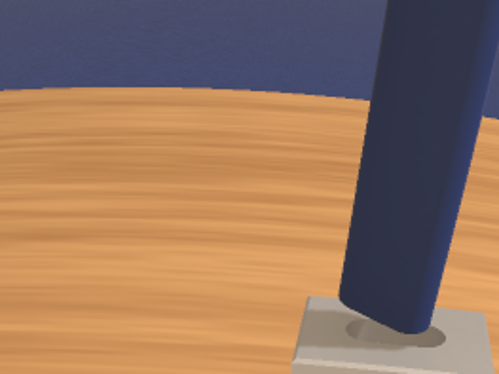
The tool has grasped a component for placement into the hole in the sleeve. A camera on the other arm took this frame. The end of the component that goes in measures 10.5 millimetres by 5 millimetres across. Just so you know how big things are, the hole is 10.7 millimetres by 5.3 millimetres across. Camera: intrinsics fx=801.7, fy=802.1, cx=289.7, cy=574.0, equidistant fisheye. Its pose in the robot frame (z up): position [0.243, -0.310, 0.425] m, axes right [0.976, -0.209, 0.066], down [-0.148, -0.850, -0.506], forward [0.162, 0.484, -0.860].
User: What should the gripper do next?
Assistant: Tilt the component's rear end 6° left and 5° to the far side, pivoting on its leading end. Roll it 29° counterclockwise, as seen from its rear end. Move the component 1.6 mm right. Then push it straight in.
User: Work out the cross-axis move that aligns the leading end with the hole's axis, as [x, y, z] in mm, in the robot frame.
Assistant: [1.5, -0.4, 0.1]
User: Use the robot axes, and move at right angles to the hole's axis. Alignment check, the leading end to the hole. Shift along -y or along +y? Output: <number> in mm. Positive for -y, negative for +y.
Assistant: 0.4
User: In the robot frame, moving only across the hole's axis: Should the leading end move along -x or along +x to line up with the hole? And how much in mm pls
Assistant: 1.5 mm +x
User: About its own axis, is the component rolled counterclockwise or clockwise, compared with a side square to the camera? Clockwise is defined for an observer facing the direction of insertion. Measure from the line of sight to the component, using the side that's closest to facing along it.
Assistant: clockwise
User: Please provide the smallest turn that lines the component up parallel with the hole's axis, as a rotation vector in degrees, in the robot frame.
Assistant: [-7, -3, 1]
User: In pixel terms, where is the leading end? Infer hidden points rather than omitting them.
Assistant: (383, 311)
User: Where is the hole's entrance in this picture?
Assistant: (395, 332)
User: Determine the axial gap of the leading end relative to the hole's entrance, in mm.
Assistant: 2.4
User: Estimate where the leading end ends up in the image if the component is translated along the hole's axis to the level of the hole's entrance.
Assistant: (381, 331)
